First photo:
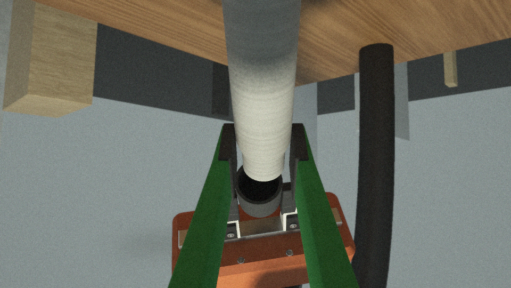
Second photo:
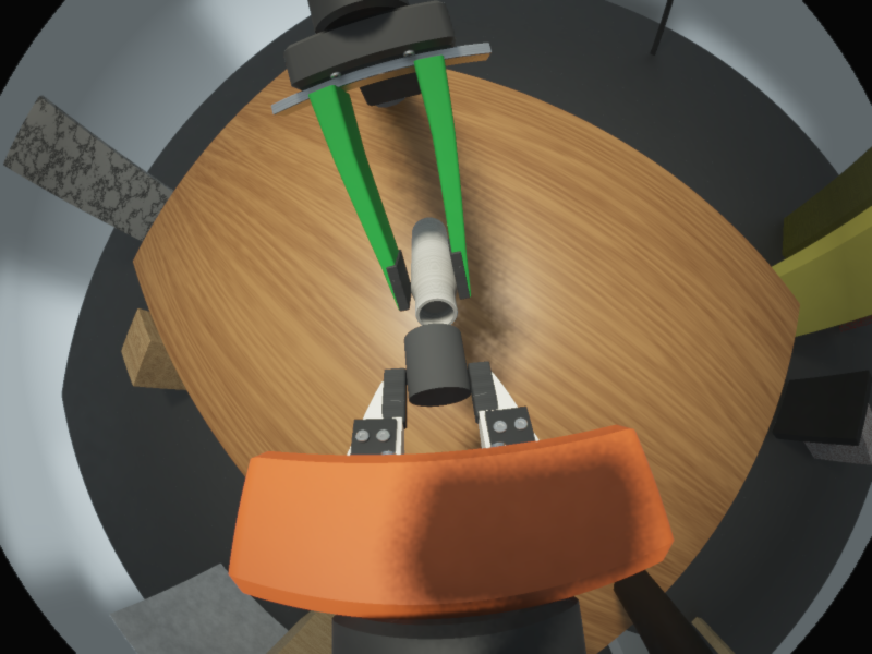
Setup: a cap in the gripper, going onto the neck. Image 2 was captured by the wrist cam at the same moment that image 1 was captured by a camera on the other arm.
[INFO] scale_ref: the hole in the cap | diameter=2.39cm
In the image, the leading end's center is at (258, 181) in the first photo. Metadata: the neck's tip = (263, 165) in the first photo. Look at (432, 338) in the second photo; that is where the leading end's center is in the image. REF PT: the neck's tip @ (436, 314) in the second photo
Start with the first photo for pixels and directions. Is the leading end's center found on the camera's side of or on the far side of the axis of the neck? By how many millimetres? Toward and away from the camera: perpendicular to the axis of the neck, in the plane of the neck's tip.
far side, 0.8 mm
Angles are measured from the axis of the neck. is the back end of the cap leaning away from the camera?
yes
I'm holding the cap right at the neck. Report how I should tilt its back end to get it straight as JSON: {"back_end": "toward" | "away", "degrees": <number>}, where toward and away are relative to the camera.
{"back_end": "toward", "degrees": 17}
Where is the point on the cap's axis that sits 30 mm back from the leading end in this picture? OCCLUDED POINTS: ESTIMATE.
(259, 196)
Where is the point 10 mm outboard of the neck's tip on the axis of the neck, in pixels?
(263, 176)
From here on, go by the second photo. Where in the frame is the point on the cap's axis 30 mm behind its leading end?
(440, 396)
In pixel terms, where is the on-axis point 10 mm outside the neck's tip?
(437, 327)
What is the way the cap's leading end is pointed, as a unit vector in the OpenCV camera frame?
[-0.11, -0.84, 0.53]
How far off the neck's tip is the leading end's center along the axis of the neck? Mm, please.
15.8 mm
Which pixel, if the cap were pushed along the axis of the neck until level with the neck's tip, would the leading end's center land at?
(431, 316)
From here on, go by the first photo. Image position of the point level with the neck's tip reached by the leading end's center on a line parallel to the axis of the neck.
(257, 163)
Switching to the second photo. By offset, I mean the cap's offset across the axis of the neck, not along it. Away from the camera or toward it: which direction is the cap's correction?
Toward the camera.
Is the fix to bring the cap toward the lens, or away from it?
Toward the lens, 1.3 mm.
